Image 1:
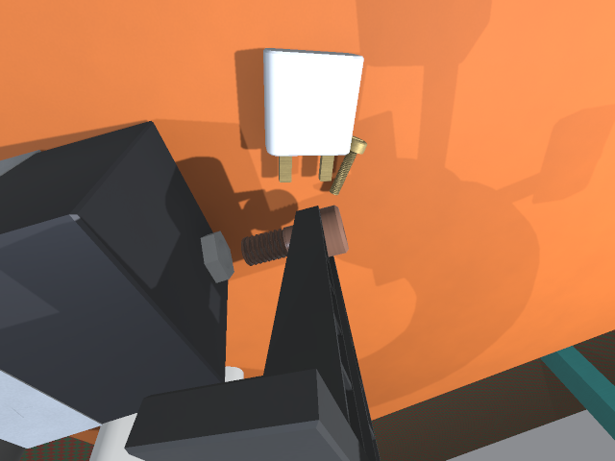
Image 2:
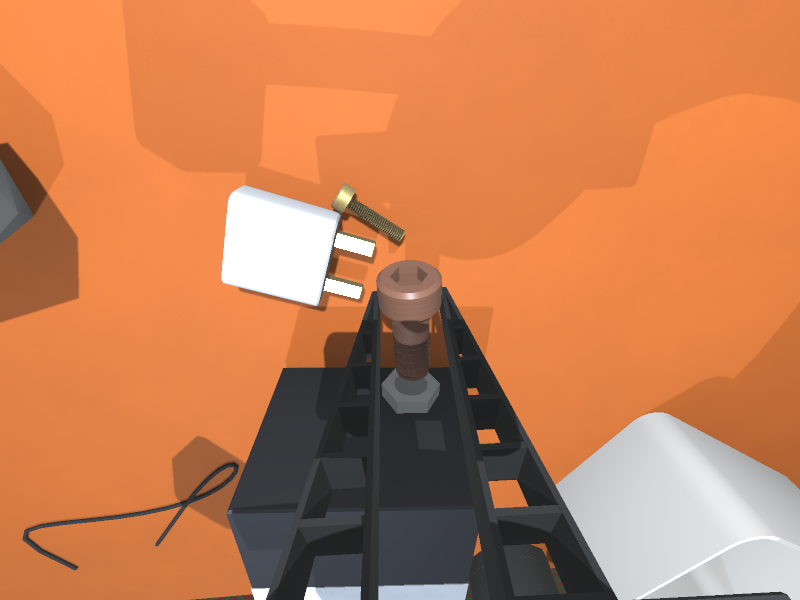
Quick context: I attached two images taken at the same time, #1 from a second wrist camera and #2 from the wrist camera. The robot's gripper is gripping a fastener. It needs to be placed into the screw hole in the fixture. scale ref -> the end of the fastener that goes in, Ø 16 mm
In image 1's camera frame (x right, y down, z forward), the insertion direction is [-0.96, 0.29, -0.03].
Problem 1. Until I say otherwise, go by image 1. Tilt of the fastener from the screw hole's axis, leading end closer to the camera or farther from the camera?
farther
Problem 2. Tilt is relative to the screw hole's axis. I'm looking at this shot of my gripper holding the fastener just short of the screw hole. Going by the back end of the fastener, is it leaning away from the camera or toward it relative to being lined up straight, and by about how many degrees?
Toward the camera, 10°
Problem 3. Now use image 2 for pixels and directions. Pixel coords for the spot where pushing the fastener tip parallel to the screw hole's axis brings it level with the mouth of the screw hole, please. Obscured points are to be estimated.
(411, 388)
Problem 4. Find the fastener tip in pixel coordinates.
(412, 368)
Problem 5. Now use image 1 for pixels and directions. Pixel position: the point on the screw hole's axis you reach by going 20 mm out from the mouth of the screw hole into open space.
(260, 243)
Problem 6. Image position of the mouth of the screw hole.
(224, 254)
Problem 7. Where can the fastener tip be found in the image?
(247, 251)
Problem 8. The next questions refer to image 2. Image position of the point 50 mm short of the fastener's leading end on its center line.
(409, 280)
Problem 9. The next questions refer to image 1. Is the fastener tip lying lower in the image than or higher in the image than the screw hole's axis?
lower
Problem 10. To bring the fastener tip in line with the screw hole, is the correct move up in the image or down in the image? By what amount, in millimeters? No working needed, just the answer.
up, 2 mm
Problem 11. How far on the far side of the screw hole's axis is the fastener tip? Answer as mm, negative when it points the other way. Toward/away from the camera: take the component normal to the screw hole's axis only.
-3
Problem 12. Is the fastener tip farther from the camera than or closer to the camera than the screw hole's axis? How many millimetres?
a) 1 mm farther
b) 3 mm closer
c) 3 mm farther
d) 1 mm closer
b
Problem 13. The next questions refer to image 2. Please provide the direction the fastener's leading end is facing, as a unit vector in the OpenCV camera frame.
[0.05, 0.78, 0.62]
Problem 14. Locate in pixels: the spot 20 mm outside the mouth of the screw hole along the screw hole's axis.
(412, 350)
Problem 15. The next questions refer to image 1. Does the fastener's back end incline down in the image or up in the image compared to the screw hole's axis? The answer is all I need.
down
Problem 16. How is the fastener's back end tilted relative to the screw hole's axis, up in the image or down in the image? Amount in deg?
down, 3°
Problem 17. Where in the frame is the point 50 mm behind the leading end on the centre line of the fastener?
(339, 229)
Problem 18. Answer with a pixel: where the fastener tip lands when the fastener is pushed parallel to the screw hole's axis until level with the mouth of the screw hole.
(224, 258)
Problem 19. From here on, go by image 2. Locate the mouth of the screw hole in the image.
(410, 383)
